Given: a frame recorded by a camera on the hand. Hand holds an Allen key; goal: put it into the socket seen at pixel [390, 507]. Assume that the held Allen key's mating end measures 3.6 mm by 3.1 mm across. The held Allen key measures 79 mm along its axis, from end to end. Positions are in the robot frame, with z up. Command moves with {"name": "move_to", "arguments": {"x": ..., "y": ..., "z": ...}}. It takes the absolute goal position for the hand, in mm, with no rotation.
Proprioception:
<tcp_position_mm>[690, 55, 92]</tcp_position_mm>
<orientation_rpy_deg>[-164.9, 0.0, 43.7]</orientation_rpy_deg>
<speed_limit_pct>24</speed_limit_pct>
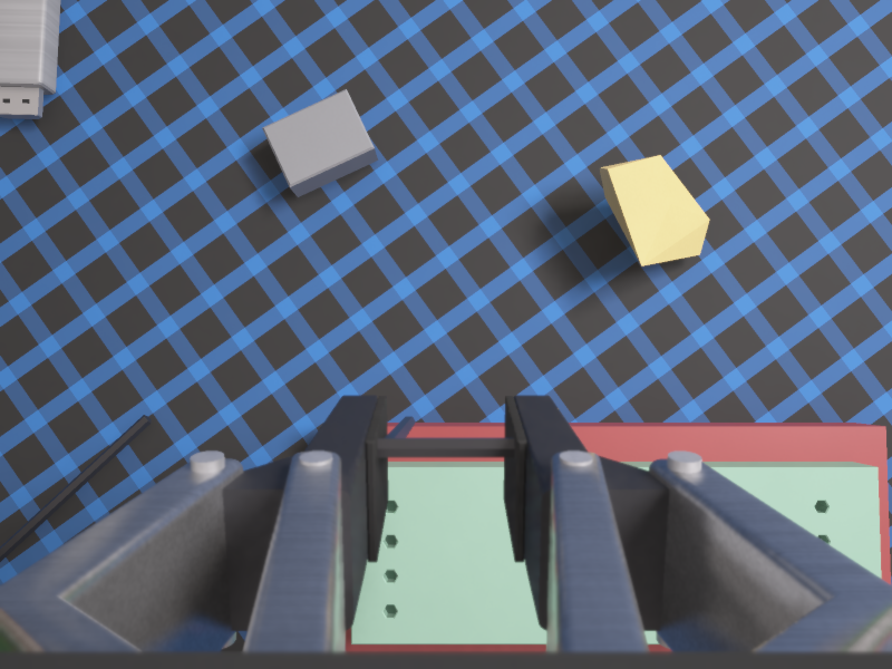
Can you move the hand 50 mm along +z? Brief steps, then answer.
Now at [690, 55, 92]
Move by [0, 0, 50]
x: 690 + 0 = 690
y: 55 + 0 = 55
z: 92 + 50 = 142
=> {"name": "move_to", "arguments": {"x": 690, "y": 55, "z": 142}}
